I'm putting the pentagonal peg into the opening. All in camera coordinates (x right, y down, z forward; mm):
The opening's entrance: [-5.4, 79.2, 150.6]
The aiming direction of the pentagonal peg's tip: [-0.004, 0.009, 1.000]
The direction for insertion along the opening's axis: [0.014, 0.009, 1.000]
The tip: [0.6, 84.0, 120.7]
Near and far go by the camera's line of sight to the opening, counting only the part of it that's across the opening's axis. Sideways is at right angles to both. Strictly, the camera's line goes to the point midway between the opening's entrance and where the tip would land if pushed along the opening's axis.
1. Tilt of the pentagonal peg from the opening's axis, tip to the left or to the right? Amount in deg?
1° left
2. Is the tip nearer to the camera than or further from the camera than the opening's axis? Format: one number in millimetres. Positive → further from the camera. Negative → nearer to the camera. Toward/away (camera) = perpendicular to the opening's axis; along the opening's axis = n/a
4.8
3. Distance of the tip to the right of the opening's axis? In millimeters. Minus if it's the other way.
6.6
